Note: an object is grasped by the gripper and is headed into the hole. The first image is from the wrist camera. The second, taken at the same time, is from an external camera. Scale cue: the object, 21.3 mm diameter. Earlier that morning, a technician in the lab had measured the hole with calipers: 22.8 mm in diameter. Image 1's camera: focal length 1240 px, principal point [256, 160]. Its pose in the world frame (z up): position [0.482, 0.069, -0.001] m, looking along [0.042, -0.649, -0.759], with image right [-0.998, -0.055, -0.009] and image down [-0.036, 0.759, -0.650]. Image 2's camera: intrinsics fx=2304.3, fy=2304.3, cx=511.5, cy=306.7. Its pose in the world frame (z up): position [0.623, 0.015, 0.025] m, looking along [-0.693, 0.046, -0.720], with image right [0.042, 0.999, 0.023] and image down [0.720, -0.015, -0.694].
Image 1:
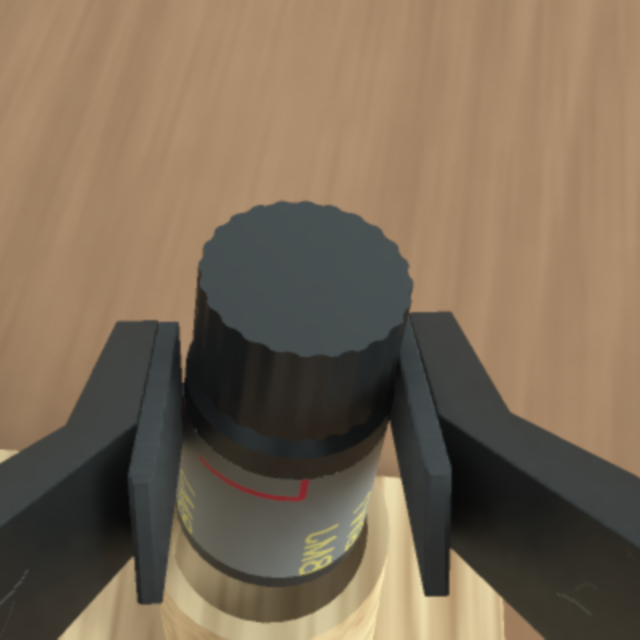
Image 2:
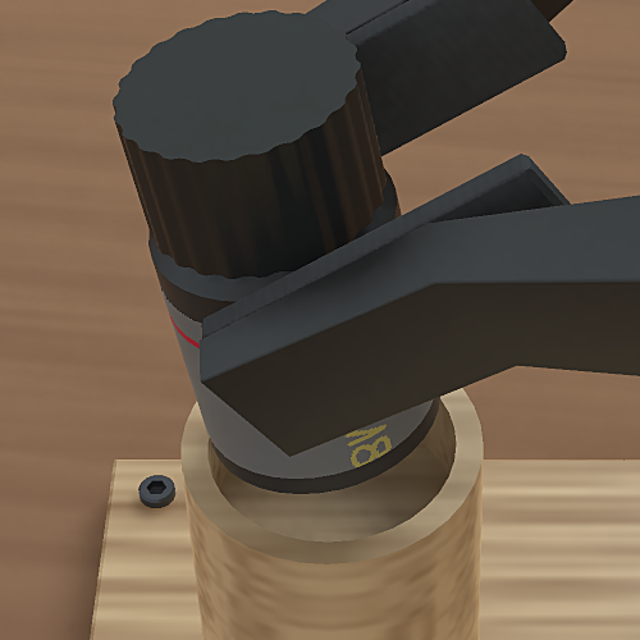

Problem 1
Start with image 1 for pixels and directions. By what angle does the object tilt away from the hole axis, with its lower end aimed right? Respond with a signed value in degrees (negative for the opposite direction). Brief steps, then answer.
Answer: Lower end at [268, 511]
30 mm back along its center line: [296, 335]
If it were straight, that would be at [268, 373]
The difference has a component of 28.6 px right
At about 10.37 px/mm, that's 28.6 / 10.37 = 2.8 mm
Its tail end leans asin(2.8 / 30) = 5° that way, so its lower end points left
=> -5
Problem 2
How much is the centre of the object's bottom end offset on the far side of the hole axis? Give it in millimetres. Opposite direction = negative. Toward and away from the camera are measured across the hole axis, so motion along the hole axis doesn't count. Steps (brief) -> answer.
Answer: Image 1: lower end at [268, 511], hole at [268, 523]
Image 2: lower end at [328, 424], hole at [332, 444]
Let g be the gap along the axis, d the offset away from image 1's camera, and s the offset to the right in image 1
s ≈ 0.0 mm
In image 1 it looks 1.4 mm out along the axis: 0.41 g + 0.91 d = 1.4
In image 2 it looks 1.8 mm out along the axis: 0.65 g + 0.76 s = 1.8
Solving: g = 2.8 mm, d = 0.3 mm
=> 0.3
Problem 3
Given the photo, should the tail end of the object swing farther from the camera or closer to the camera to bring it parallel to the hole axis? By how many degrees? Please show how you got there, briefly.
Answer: Lower end at [268, 511]
30 mm back along its center line: [296, 335]
If it were straight, that would be at [268, 373]
The difference has a component of 41.5 px farther from the camera
At about 8.93 px/mm, that's 41.5 / 8.93 = 4.6 mm
Its tail end leans asin(4.6 / 30) = 9° that way, so its lower end points closer to the camera
=> 9° closer
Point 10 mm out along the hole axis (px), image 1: [268, 484]
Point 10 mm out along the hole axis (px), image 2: [328, 370]
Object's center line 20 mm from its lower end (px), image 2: [283, 258]
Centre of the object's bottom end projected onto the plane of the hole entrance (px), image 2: [329, 444]
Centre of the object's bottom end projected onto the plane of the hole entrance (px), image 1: [268, 521]
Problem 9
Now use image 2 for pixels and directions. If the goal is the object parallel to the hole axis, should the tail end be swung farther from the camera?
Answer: No
